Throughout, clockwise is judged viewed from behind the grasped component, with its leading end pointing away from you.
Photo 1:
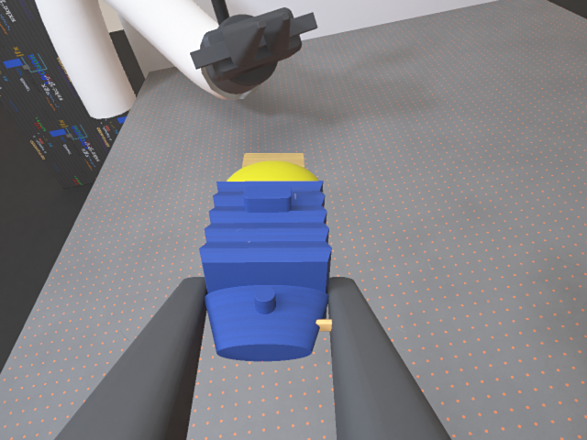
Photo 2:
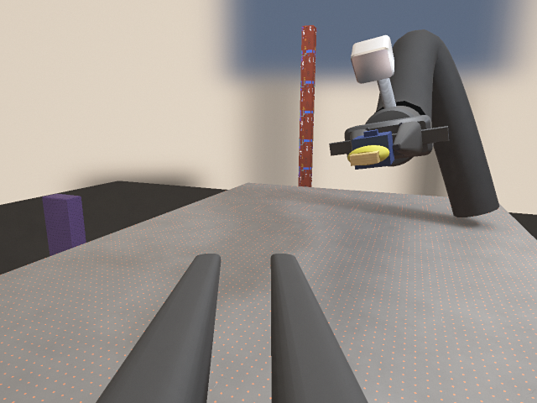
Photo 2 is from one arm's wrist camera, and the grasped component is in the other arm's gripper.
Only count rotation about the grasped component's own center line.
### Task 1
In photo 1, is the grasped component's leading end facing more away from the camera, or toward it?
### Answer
away
